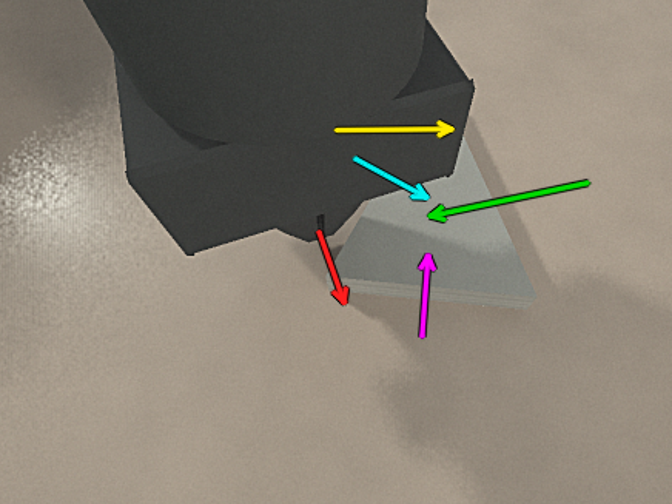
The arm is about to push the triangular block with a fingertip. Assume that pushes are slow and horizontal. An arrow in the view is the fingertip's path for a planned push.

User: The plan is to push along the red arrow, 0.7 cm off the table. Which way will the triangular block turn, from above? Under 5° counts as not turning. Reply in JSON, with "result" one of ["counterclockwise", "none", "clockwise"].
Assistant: {"result": "counterclockwise"}
